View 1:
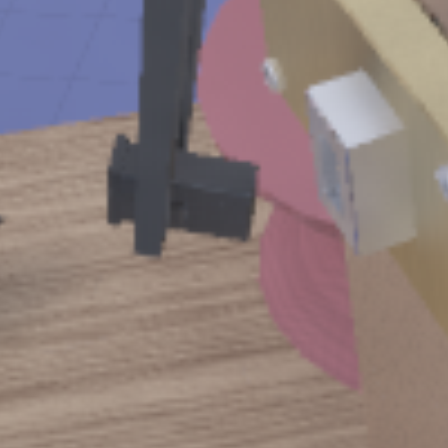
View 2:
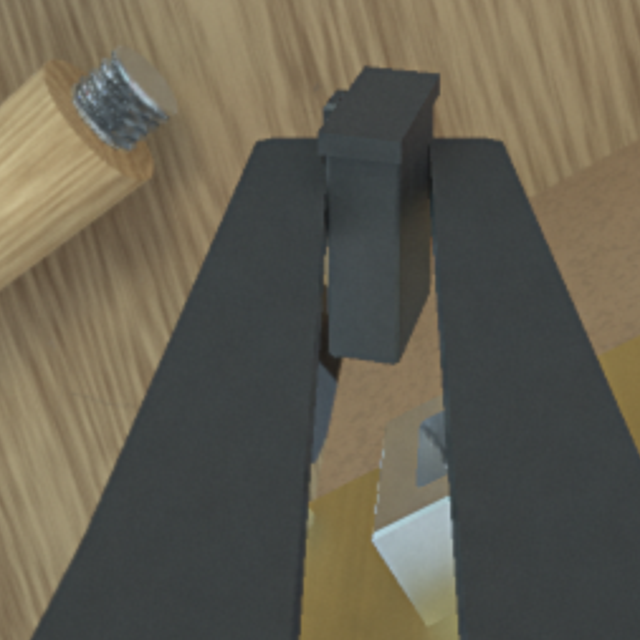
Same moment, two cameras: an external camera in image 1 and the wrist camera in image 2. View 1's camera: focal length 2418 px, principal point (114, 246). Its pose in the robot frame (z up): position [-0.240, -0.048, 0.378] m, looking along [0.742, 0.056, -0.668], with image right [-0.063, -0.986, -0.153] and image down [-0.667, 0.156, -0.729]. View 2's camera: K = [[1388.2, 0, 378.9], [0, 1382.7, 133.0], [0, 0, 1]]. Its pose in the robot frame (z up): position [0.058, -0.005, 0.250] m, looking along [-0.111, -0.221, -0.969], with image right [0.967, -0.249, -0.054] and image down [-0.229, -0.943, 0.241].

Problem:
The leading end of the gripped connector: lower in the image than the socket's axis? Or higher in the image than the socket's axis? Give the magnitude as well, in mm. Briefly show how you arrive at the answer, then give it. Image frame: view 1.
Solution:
Tip at (254, 203), socket at (330, 174)
Gap along the axis ≈ 13.0 mm
Pushed straight in, it lands at (331, 175)
Its miss has a component of 1.3 px down in the image
Scale that way ≈ 6.45 px/mm
Offset = 1.3 / 6.45 = 0.2 mm
Answer: lower, 0.2 mm
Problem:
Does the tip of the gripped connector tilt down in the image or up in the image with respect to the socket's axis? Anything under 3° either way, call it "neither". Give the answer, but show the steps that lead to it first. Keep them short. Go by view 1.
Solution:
Tip at (254, 203)
20 mm back along its center line: (126, 182)
If it were straight, that would be at (133, 246)
The difference has a component of 63.2 px up in the image
At about 6.49 px/mm, that's 63.2 / 6.49 = 9.7 mm
Its rear end leans asin(9.7 / 20) = 29° that way, so its tip points down in the image
Answer: down
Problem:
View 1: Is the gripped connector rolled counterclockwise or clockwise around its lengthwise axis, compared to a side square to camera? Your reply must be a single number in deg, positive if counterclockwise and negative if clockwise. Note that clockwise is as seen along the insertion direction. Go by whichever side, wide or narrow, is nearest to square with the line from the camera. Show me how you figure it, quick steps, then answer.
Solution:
Across its tip, its midline runs from (250, 220) to (257, 186)
Square to the camera, that would run from (250, 224) to (257, 182)
So it's rolled about 35° counterclockwise
Answer: 35
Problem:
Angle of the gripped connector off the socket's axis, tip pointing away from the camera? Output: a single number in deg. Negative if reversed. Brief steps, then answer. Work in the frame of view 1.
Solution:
If it were straight, the gripped connector would be seen about 78° from end-on
It's seen about 93° from end-on
Its rear end leans 93 - 78 = 15° away from the camera, so its tip points toward the camera
Answer: -15
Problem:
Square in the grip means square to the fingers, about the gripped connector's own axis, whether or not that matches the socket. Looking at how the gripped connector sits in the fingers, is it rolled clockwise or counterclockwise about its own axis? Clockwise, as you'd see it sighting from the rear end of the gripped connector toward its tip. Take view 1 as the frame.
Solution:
clockwise
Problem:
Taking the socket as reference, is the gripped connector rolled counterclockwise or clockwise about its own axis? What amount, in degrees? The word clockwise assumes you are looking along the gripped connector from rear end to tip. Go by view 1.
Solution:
clockwise, 15°
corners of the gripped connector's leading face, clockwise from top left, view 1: (259, 162), (255, 210), (248, 244), (252, 196)
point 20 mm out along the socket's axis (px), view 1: (211, 217)
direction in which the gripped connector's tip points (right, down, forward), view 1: [0.98, 0.17, -0.11]
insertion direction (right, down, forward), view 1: [0.93, -0.33, 0.15]
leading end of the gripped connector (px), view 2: (381, 323)
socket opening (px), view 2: (451, 437)
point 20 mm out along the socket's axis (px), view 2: (342, 260)
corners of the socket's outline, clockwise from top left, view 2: (419, 422), (483, 389), (486, 454), (415, 490)
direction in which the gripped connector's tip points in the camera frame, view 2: [0.00, 0.90, 0.43]
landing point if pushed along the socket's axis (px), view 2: (451, 436)
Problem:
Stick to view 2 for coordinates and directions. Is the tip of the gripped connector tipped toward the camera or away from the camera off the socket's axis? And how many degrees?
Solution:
away, 20°
